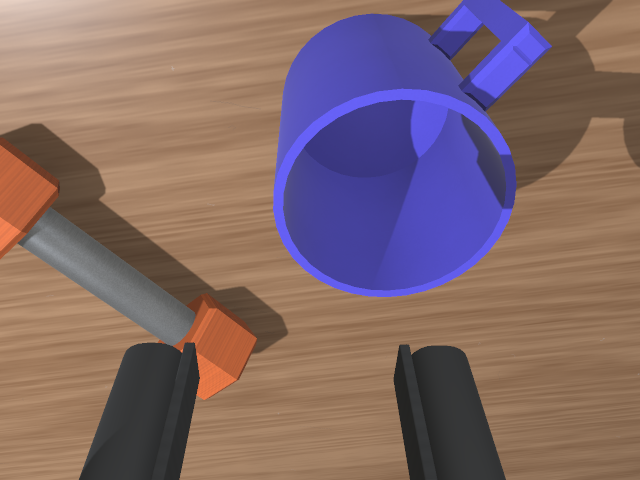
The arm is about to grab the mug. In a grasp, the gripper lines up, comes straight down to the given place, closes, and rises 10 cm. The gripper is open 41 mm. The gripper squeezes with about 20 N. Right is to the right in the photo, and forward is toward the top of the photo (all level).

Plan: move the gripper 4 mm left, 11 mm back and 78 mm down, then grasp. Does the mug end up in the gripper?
No.
